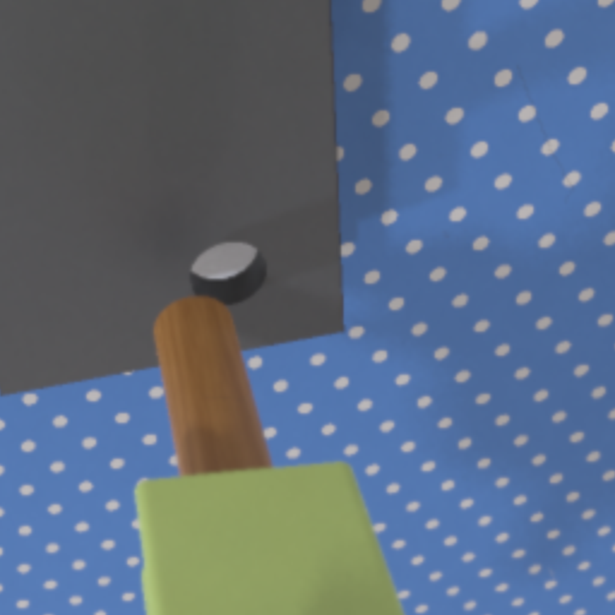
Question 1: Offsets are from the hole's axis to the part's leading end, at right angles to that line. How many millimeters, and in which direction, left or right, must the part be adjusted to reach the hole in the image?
6.6 mm, right
